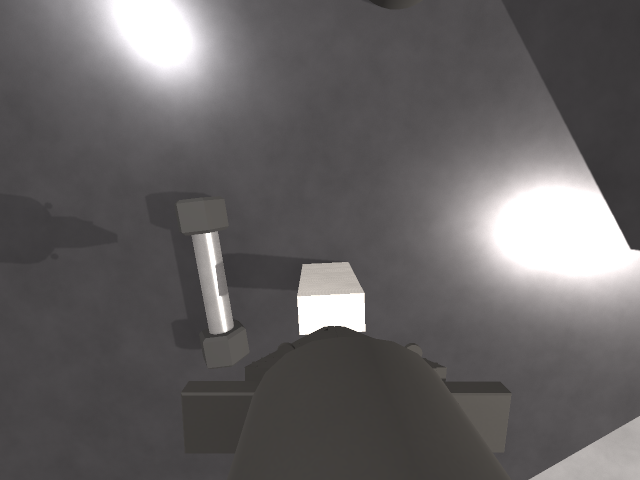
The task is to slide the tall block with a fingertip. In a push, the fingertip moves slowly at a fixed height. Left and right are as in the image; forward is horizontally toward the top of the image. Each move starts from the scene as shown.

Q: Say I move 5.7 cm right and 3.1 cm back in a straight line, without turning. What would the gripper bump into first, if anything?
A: Nothing

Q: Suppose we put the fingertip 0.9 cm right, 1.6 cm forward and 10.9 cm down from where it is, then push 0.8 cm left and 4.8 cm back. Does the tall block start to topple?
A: Yes.

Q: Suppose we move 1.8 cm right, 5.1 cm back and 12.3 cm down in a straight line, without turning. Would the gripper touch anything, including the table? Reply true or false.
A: true

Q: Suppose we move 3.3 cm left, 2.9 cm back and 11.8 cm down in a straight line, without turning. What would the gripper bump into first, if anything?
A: The tall block

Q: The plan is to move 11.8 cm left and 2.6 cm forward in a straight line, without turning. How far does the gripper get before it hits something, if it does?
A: All the way

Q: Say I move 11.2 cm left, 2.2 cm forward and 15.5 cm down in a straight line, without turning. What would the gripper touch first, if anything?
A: The dumbbell
